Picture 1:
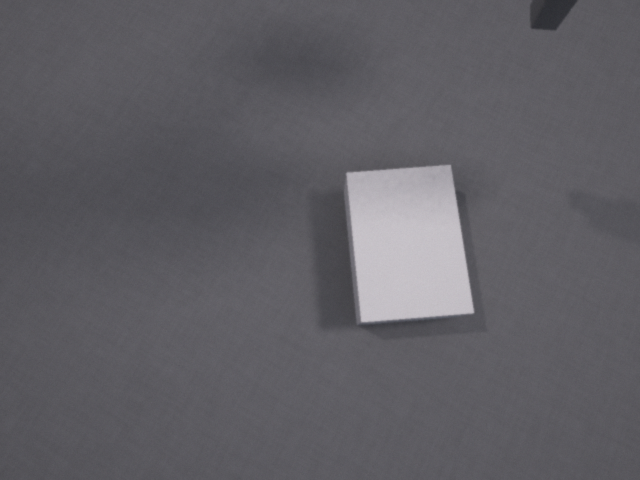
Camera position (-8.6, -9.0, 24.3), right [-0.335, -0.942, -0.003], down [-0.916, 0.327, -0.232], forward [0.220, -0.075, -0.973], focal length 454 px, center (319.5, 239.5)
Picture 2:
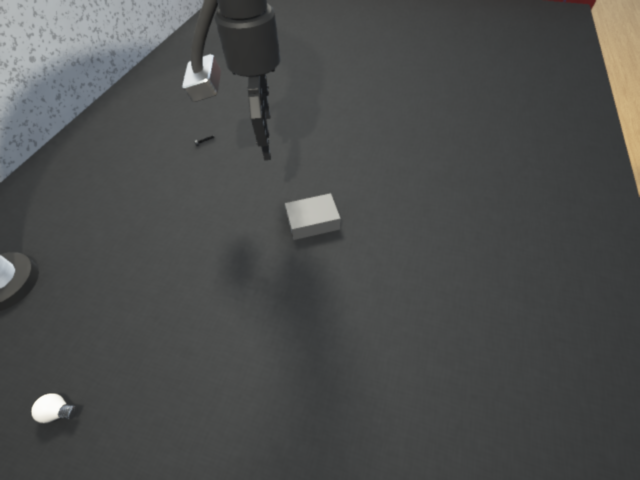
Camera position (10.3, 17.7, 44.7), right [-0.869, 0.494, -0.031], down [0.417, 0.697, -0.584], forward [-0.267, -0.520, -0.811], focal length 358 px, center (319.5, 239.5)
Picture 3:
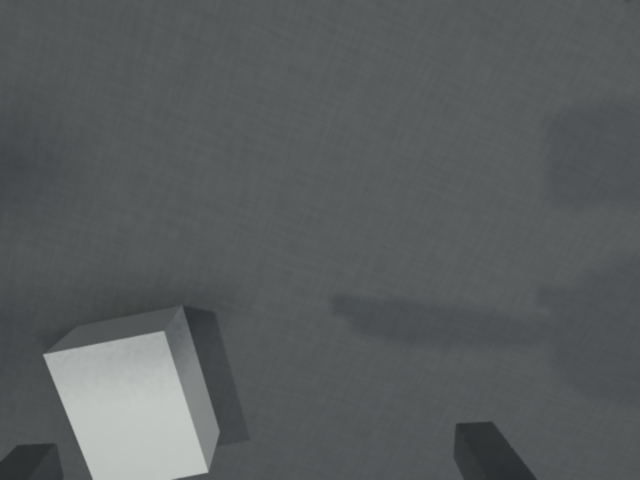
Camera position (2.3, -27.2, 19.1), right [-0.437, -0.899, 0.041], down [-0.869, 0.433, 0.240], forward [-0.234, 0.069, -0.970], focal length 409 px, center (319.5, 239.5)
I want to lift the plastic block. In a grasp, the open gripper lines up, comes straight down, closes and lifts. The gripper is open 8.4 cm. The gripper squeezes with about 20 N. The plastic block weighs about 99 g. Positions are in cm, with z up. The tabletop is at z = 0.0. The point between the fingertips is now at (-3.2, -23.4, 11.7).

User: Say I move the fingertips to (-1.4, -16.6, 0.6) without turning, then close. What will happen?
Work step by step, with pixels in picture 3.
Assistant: Open fingertips: (48, 312) and (226, 305)
Their height above the table: 0.6 cm
Way in: clear.
The fingers overlap it by 2.2 cm from their tips.
They only catch its edge, so the first finger pushes it aside.
Answer: A finger catches its edge, and pushes it aside.
